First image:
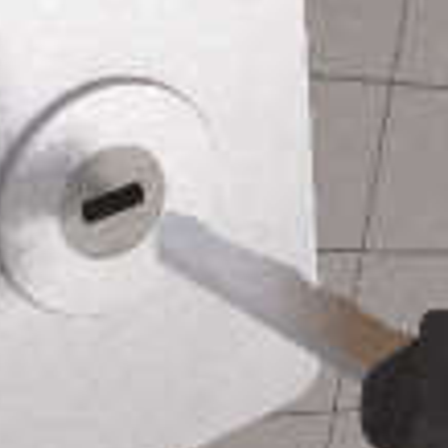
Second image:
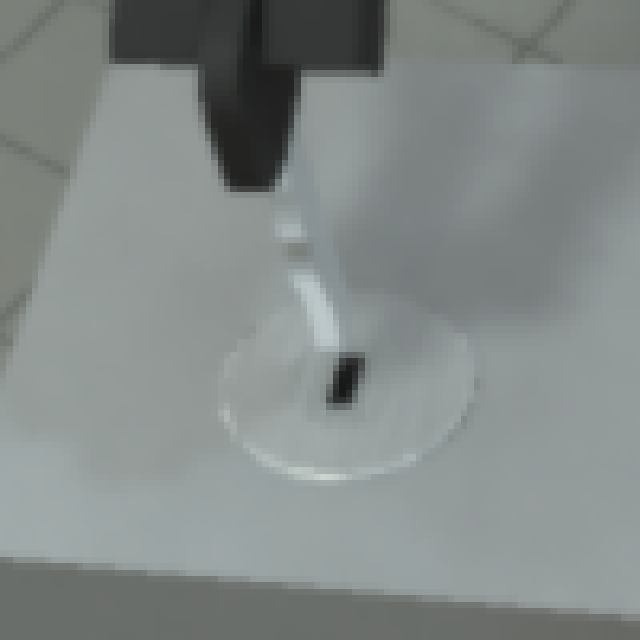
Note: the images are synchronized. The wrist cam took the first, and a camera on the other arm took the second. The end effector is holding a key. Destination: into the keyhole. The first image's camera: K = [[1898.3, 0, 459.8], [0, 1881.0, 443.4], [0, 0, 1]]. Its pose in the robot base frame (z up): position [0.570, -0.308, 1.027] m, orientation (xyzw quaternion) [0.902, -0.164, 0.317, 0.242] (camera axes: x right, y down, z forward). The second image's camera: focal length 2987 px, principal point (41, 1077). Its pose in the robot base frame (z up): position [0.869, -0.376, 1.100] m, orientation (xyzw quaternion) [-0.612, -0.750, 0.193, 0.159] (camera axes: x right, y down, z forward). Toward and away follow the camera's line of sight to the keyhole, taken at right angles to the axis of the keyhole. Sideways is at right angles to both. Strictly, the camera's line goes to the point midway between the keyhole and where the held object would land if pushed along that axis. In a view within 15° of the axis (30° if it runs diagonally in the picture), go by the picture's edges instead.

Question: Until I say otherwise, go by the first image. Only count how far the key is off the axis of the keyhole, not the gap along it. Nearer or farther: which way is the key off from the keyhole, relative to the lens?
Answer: Farther
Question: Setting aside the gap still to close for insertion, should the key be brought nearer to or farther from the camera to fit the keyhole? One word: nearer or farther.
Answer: nearer
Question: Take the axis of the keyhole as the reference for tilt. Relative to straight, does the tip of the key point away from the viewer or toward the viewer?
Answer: toward
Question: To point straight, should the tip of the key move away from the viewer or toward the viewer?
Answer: away
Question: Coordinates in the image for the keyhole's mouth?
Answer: (112, 202)
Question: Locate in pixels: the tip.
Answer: (161, 224)
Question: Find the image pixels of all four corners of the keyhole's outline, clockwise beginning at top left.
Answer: (80, 202), (141, 178), (144, 202), (84, 226)
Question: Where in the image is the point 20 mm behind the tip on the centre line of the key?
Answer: (305, 308)
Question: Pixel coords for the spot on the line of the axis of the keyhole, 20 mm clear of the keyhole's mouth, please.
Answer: (226, 282)
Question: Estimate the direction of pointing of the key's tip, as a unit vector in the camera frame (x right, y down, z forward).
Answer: [-0.77, -0.46, 0.45]
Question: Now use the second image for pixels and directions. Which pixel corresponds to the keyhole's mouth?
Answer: (346, 380)
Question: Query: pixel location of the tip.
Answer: (337, 345)
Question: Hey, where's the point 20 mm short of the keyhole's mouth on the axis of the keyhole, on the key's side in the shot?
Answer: (331, 236)
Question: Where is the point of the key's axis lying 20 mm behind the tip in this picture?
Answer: (298, 220)
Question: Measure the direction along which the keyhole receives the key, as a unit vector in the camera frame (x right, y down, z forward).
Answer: [0.16, 0.51, 0.84]
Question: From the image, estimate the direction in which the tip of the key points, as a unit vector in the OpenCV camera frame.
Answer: [0.27, 0.39, 0.88]
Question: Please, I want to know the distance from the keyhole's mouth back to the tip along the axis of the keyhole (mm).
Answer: 6.6
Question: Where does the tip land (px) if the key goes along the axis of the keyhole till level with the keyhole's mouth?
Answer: (341, 390)
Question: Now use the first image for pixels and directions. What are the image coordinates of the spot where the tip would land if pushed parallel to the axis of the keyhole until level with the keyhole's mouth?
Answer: (125, 199)
